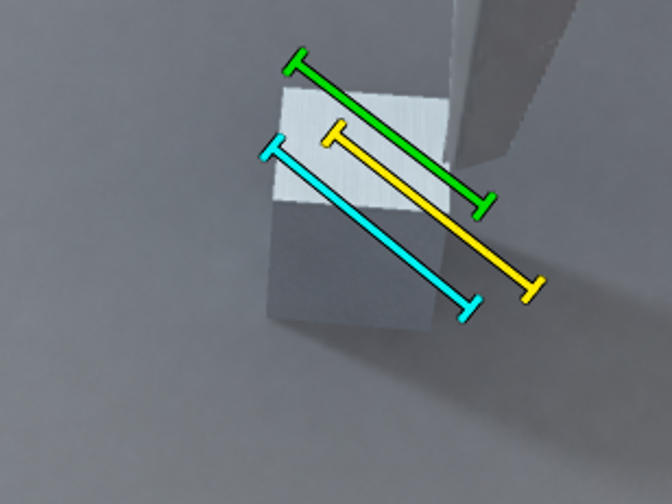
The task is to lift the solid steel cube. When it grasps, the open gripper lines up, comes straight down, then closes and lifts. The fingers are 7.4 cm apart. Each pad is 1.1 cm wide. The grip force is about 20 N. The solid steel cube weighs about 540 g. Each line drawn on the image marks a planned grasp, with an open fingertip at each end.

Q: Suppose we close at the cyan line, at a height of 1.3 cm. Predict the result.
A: It's held firmly, and lifts cleanly.
